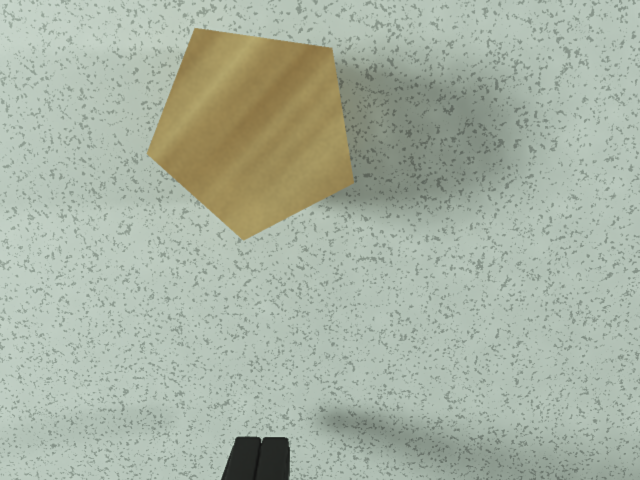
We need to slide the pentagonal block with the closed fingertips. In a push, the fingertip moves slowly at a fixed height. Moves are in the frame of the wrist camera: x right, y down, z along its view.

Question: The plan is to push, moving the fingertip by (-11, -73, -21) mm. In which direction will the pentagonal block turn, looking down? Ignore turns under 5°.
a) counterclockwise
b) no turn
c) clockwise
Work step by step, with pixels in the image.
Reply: The push goes from (262, 447) to (194, 124).
In the image, it goes mostly up.
The center of mass is at (268, 127).
The push's line passes left of the center of mass.
Pushing up, left of the center of mass, turns it clockwise.
Answer: c
